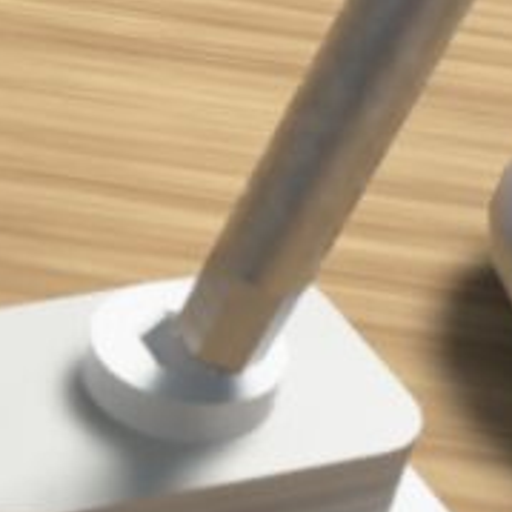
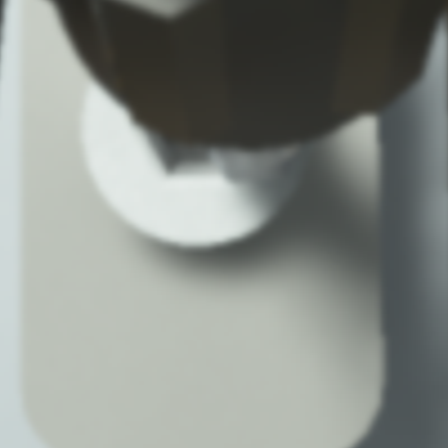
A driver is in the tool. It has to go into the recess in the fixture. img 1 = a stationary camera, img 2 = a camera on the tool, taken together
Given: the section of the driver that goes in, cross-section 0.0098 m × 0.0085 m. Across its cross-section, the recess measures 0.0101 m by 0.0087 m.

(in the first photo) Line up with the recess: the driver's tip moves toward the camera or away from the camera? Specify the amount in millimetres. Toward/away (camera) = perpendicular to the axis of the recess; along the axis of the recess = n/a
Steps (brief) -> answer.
Tip at (215, 347), recess at (188, 341)
Gap along the axis ≈ 2.9 mm
Pushed straight in, it lands at (209, 370)
Its miss has a component of 24.1 px toward the camera
Scale that way ≈ 6.07 px/mm
Offset = 24.1 / 6.07 = 4.0 mm
Final answer: Away, 4.0 mm

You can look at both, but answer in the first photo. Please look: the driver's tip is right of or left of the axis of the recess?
Right

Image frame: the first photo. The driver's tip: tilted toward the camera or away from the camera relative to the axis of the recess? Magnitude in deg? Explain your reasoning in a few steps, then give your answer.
If it were straight, the driver would be seen about 54° from end-on
It's seen about 62° from end-on
Its back end leans 62 - 54 = 8° away from the camera, so its tip points toward the camera
Final answer: Toward, 8°
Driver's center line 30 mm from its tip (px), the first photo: (363, 82)
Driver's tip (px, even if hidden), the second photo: (253, 129)
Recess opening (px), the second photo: (198, 125)
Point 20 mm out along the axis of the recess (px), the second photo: (185, 147)
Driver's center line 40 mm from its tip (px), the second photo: (251, 19)
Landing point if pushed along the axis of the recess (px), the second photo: (254, 126)
